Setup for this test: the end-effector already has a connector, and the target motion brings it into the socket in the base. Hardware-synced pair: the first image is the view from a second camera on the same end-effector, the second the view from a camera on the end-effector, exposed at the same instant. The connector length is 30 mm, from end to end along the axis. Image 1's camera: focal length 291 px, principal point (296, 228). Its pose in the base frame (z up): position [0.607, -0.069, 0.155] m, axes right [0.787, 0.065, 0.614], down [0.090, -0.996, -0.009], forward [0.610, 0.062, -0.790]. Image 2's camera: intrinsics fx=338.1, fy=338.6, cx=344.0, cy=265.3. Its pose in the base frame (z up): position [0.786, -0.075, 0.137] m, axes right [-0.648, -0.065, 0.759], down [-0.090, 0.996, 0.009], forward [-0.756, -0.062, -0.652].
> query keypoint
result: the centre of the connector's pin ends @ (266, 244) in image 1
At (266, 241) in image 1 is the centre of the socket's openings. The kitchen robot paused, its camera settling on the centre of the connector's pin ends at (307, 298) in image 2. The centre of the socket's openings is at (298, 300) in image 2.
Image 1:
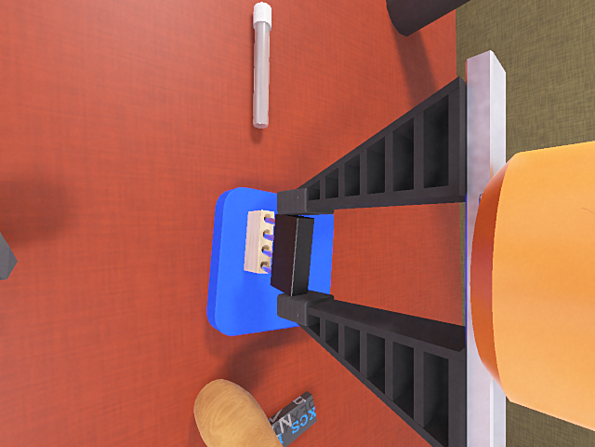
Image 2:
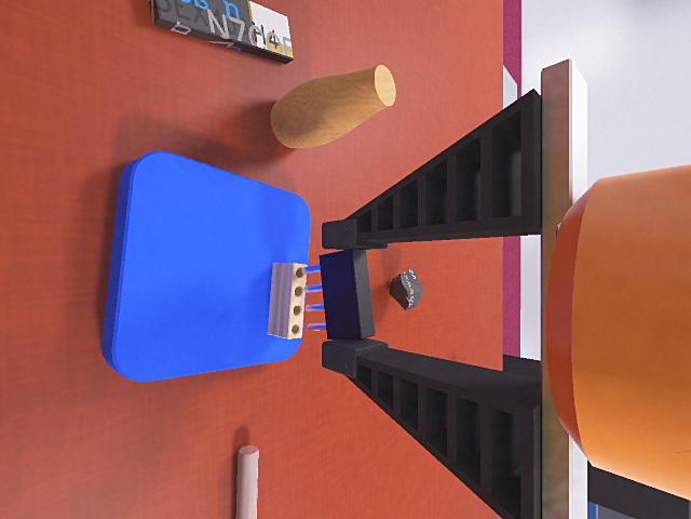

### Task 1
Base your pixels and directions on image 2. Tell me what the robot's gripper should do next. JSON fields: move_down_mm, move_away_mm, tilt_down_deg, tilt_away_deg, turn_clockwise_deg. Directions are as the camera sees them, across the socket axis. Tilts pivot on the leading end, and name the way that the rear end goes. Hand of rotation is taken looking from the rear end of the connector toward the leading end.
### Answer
{"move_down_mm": 1.3, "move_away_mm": -2.0, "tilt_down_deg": 8, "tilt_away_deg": 0, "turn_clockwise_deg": 5}
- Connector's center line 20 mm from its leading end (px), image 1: (288, 252)
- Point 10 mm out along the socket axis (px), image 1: (277, 242)
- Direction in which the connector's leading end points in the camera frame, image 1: [-0.59, -0.14, 0.79]
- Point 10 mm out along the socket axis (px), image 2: (314, 302)
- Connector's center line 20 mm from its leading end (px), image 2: (342, 294)
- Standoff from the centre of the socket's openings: 3.2 mm
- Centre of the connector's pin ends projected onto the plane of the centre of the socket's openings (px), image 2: (301, 298)
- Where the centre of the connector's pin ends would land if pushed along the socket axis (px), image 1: (262, 243)
